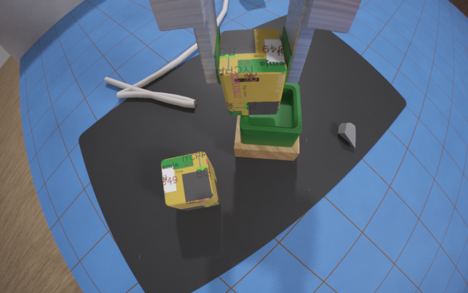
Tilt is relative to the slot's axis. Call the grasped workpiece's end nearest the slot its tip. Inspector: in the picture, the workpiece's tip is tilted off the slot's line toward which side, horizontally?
Right
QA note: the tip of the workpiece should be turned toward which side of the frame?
Left
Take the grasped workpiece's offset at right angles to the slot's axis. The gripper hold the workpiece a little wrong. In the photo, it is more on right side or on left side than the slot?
Left side
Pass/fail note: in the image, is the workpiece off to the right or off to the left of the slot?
Off to the left
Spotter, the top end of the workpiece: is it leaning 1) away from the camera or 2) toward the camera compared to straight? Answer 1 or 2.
2
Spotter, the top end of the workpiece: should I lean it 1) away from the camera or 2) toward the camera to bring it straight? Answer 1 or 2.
1
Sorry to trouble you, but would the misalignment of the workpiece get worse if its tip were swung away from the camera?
Yes
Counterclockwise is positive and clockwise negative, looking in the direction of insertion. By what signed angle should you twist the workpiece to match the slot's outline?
-5°
